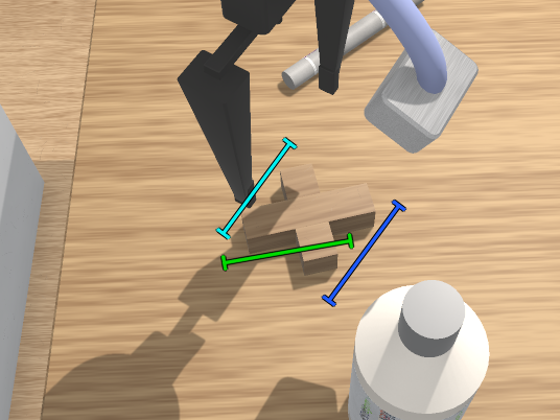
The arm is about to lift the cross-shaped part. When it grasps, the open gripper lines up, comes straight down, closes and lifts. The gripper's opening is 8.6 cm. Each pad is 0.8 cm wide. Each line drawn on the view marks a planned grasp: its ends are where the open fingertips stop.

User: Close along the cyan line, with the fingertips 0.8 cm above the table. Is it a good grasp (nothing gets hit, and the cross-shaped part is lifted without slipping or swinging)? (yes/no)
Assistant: no
